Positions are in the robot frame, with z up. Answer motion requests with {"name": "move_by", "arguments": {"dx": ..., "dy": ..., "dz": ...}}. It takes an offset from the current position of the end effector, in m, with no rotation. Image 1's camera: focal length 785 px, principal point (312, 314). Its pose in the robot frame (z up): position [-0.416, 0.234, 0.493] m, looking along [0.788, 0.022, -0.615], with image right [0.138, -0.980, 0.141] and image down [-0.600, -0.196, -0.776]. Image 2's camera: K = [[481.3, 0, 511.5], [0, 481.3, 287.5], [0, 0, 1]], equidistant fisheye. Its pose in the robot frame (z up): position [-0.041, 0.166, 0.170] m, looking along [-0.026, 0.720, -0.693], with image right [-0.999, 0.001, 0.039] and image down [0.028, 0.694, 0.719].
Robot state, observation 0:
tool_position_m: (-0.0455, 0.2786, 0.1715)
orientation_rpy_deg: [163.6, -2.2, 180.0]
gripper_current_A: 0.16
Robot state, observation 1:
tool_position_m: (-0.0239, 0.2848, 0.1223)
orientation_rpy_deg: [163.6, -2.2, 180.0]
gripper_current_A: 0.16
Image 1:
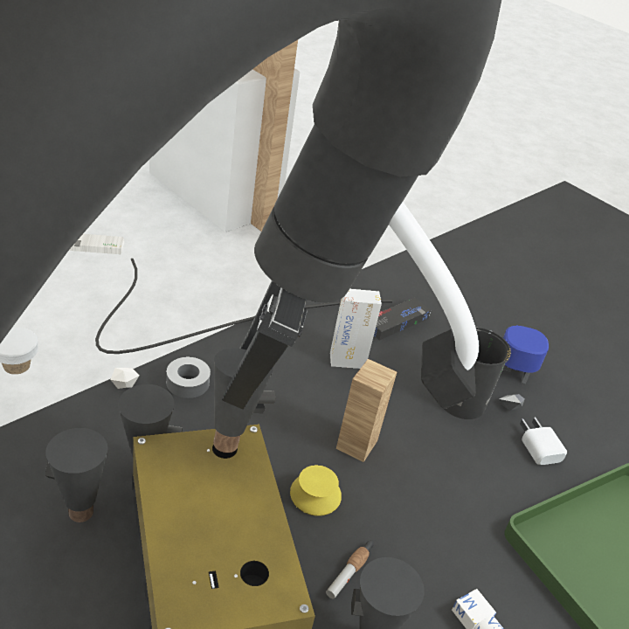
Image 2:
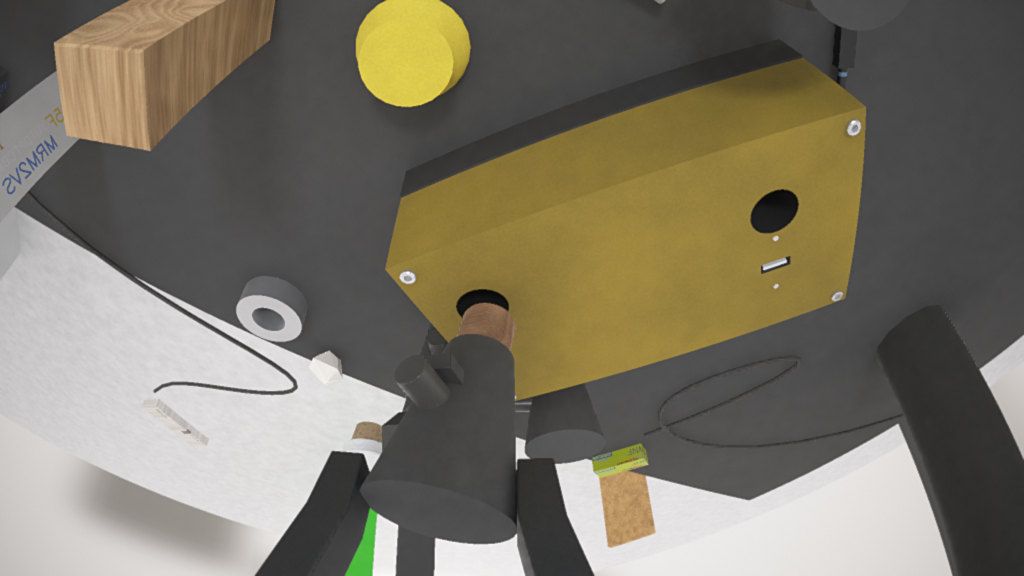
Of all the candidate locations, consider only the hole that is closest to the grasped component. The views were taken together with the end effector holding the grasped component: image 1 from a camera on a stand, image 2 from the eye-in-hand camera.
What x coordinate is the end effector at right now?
-0.0239
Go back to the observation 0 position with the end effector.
{"name": "move_by", "arguments": {"dx": -0.0216, "dy": -0.0062, "dz": 0.0492}}
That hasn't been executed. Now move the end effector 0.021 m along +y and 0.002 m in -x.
{"name": "move_by", "arguments": {"dx": -0.0020, "dy": 0.0210, "dz": 0.0000}}
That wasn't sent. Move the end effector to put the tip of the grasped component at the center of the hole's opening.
{"name": "move_by", "arguments": {"dx": 0.0024, "dy": 0.0005, "dz": -0.0069}}
